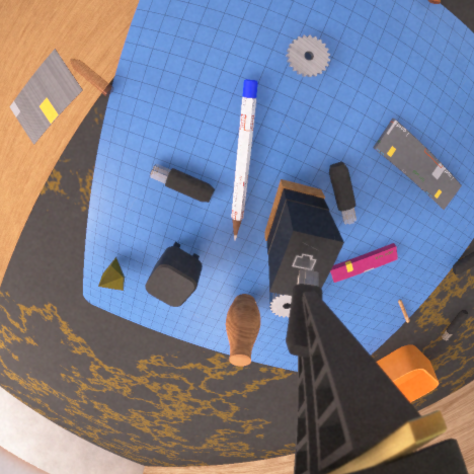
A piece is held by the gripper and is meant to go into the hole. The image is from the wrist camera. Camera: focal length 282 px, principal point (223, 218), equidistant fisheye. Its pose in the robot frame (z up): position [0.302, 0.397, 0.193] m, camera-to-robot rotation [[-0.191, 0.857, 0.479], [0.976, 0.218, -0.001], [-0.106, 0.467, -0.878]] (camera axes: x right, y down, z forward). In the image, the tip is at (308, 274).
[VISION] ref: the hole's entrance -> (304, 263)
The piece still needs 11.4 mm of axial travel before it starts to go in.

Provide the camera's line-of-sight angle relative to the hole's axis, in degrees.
38

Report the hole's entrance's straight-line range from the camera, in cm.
18.1 cm

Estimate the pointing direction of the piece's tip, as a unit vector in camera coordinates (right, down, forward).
[0.27, -0.48, 0.84]

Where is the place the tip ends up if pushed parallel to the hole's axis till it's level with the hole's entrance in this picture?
(305, 263)

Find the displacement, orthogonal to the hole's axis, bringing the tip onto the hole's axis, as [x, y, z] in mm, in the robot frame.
[0.1, -1.1, 0.0]

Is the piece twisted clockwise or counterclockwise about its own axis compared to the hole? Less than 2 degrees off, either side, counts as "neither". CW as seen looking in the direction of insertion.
counterclockwise

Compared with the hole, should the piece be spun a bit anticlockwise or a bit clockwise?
clockwise

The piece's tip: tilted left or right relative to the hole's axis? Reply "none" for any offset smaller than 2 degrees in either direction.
right

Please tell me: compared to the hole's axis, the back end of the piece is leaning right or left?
left

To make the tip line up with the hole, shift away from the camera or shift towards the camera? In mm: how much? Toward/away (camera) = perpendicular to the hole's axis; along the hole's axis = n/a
0.5 mm towards

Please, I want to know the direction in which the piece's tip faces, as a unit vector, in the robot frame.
[-0.06, 0.16, -0.99]

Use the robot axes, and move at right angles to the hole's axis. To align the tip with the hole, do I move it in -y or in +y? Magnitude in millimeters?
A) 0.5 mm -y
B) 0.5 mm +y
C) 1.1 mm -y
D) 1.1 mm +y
C

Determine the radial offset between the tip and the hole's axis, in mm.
1.1
